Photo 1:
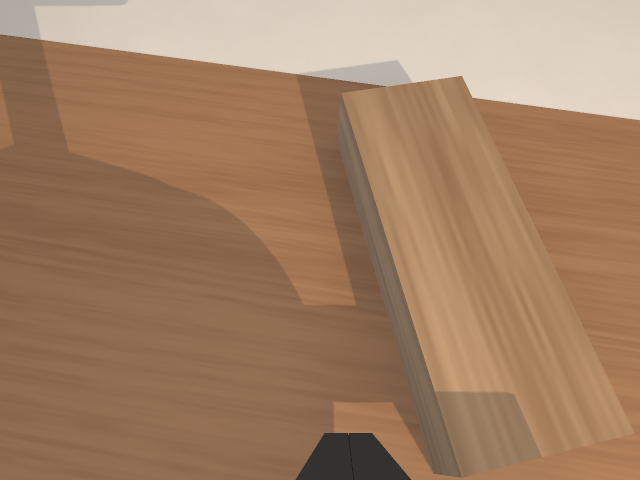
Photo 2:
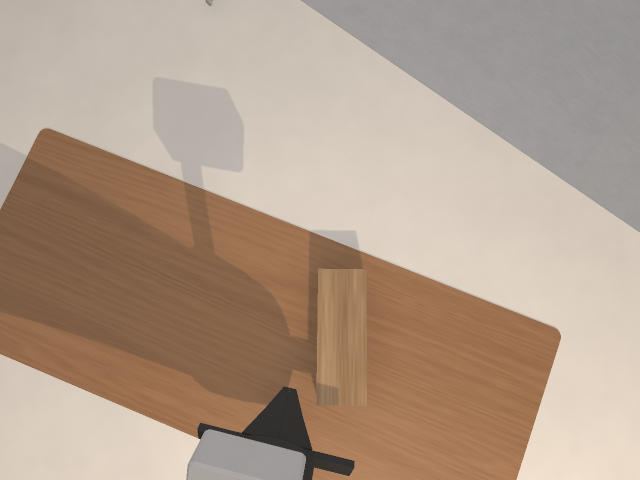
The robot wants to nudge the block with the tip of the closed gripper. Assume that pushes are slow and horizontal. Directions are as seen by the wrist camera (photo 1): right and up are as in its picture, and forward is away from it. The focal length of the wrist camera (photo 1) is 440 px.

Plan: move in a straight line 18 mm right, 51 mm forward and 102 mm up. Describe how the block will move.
It slides, and turns clockwise by about 10° (seen from above).

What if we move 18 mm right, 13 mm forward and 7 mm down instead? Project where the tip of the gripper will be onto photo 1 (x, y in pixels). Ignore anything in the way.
(409, 452)
